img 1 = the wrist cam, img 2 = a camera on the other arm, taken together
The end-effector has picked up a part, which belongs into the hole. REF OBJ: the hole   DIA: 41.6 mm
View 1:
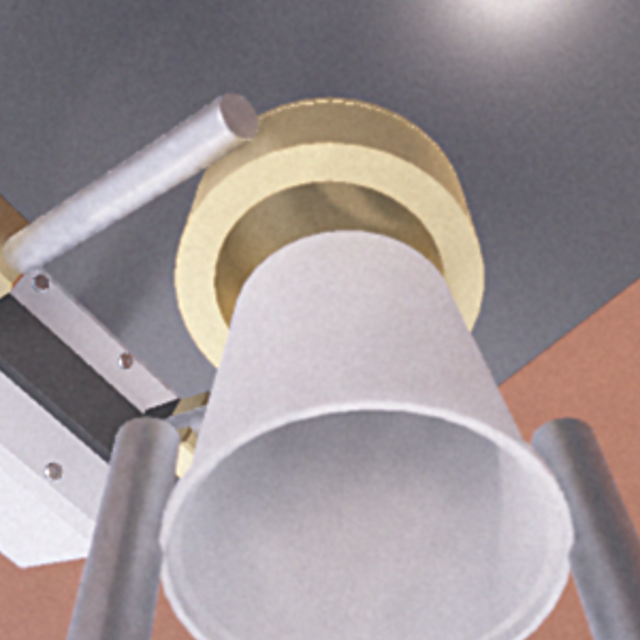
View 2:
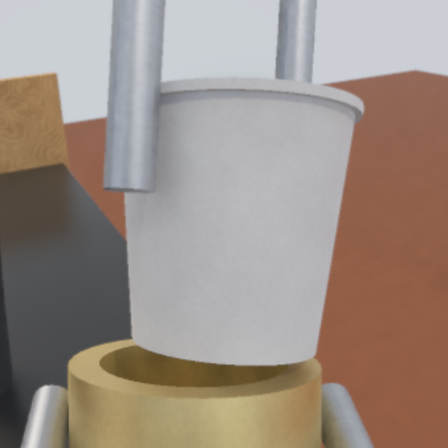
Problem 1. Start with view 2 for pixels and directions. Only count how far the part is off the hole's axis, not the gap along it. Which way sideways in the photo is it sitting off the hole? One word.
right
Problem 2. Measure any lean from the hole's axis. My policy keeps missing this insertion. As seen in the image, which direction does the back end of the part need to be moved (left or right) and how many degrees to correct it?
Left, 3.4 degrees
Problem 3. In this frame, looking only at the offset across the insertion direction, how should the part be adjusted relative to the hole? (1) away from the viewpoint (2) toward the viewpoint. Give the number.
1
